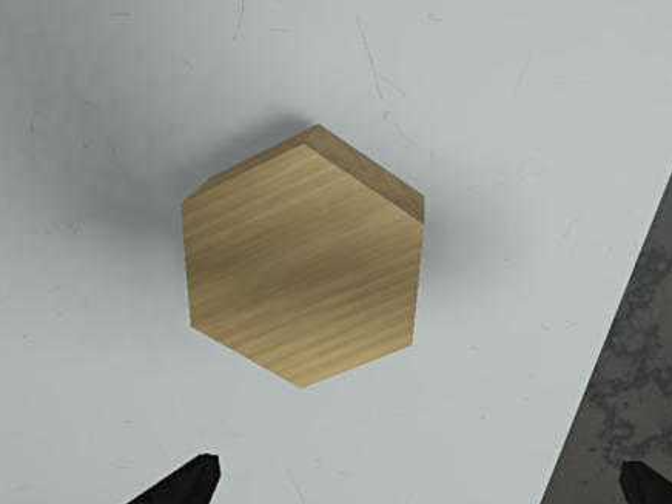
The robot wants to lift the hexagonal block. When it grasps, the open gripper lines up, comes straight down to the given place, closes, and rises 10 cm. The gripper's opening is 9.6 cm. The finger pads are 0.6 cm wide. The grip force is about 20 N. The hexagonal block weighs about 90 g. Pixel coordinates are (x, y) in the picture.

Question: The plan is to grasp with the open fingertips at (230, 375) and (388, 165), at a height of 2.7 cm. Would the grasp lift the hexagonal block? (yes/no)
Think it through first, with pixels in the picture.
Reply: Way in: clear.
The fingers overlap it by 0.4 cm from their tips.
Width at the pads: 7.5 cm
Once gripped, the pads press on it head-on.
Weight: about 90 g
Center of mass: (309, 259), 0.1 cm horizontally from the middle of where it's gripped
The pads can hold that.
Answer: yes
